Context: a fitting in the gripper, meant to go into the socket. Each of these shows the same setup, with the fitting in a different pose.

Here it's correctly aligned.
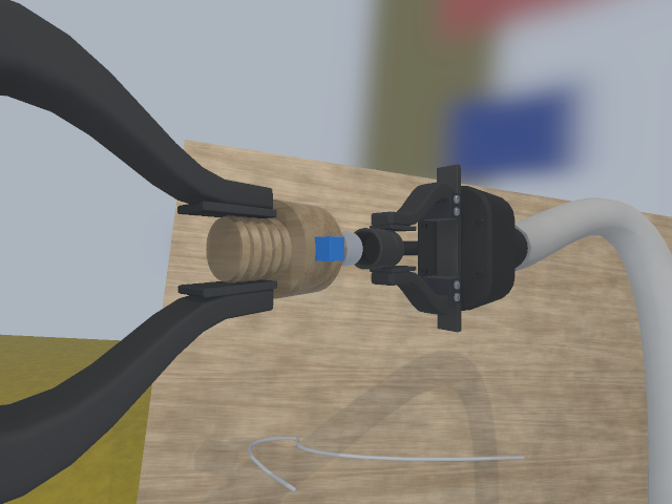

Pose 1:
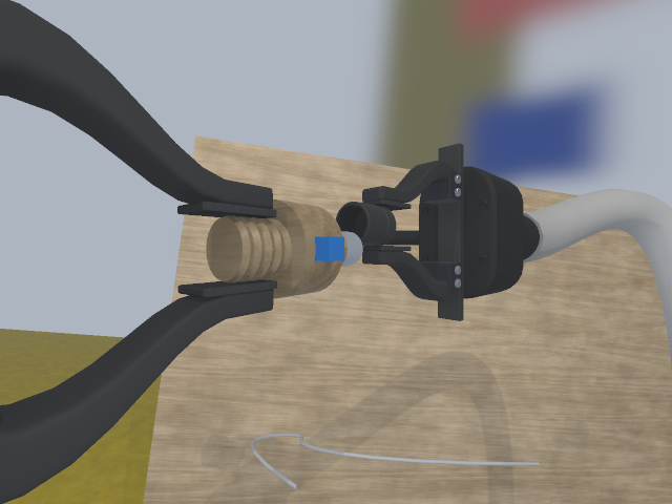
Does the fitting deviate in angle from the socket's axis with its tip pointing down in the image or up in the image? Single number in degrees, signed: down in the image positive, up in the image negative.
0

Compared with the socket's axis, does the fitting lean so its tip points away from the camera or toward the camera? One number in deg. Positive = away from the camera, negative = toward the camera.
3

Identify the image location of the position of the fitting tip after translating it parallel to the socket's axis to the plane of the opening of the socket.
[350, 248]
